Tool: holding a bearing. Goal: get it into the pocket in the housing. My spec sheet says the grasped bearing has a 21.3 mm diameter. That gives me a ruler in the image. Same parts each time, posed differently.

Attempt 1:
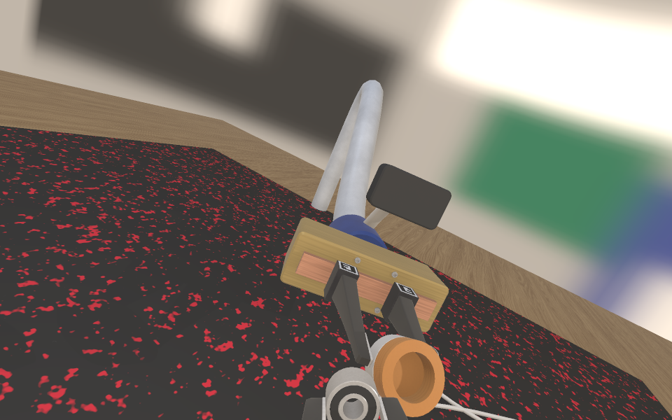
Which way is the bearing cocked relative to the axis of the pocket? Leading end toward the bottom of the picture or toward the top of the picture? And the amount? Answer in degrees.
Up, 16 deg
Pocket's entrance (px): (414, 377)
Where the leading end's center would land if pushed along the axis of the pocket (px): (345, 386)
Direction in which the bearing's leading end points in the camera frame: [-0.05, 0.00, 1.00]
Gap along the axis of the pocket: 8.9 mm

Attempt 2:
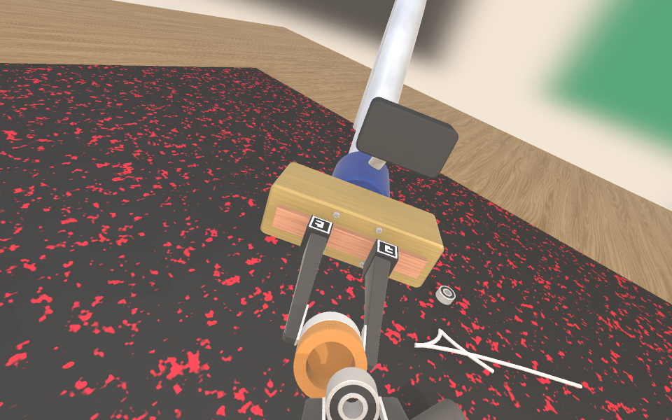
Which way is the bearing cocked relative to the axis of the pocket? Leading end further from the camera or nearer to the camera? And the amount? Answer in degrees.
Further, 1 deg
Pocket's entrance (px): (330, 366)
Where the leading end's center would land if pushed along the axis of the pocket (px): (349, 380)
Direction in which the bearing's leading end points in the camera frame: [-0.02, 0.02, 1.00]
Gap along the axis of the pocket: 9.0 mm

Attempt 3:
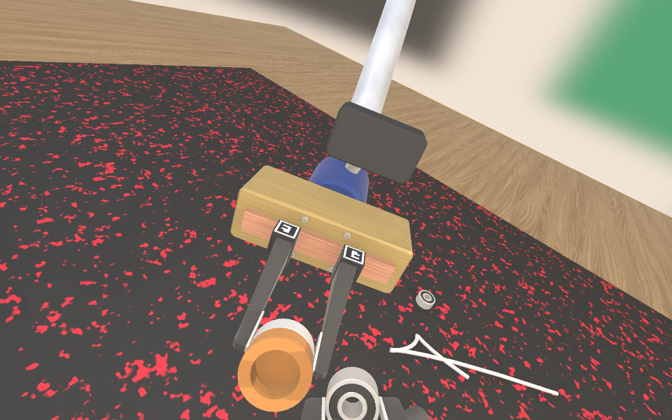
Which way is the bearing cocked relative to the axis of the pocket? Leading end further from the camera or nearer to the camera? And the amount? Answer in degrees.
Further, 3 deg
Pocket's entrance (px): (275, 374)
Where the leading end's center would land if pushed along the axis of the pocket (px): (350, 380)
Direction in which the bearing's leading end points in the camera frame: [0.04, 0.05, 1.00]
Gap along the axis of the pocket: 9.5 mm

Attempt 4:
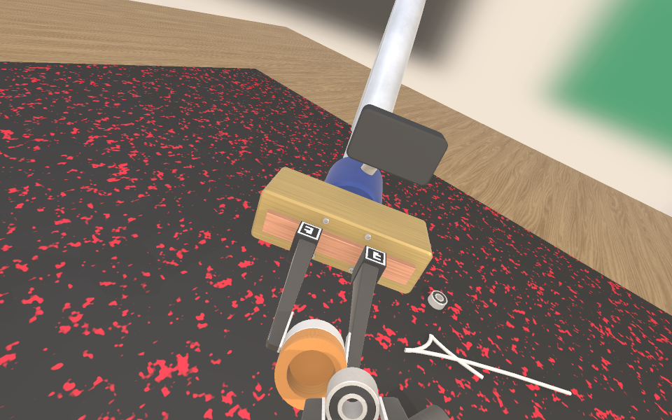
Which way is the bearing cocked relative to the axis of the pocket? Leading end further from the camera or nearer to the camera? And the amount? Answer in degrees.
0 deg
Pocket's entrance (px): (311, 374)
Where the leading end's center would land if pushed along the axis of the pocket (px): (350, 377)
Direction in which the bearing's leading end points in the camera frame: [0.03, -0.01, 1.00]
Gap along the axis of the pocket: 11.0 mm

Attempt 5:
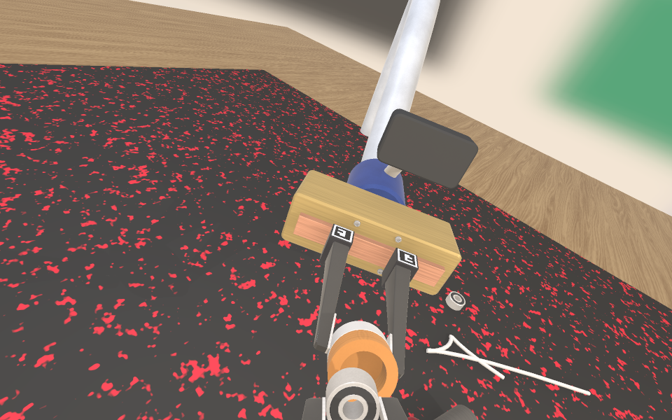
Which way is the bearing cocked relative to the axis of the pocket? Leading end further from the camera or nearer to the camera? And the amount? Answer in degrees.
Nearer, 2 deg
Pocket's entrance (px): (363, 374)
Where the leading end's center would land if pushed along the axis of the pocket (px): (348, 374)
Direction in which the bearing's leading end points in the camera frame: [-0.04, -0.04, 1.00]
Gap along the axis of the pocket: 13.5 mm

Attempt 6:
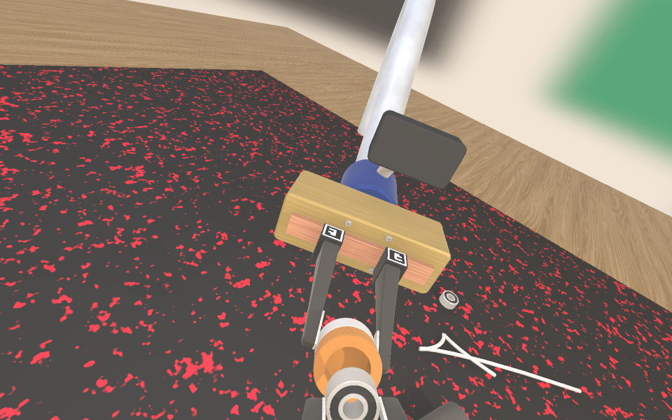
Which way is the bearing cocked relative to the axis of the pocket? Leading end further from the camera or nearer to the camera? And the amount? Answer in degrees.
0 deg
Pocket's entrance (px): (348, 369)
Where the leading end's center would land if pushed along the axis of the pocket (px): (348, 369)
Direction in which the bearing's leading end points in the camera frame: [-0.05, 0.00, 1.00]
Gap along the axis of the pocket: 17.8 mm

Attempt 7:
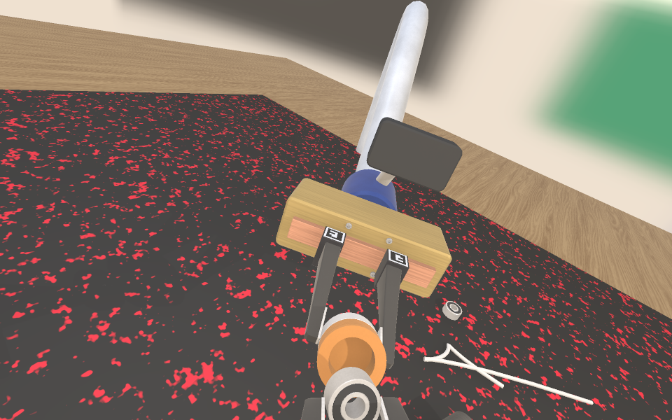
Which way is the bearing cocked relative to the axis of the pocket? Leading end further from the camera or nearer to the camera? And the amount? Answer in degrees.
Nearer, 4 deg
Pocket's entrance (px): (351, 361)
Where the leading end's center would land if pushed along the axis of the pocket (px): (346, 375)
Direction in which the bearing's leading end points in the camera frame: [-0.22, 0.04, 0.98]
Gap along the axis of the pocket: 15.8 mm

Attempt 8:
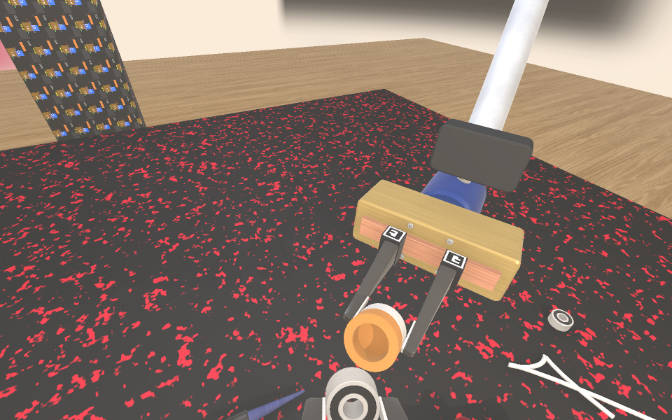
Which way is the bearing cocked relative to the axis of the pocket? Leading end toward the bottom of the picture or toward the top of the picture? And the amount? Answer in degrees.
Up, 2 deg
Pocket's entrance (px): (370, 342)
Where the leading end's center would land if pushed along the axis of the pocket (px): (382, 345)
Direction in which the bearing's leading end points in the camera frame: [-0.05, 0.00, 1.00]
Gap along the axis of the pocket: 50.3 mm
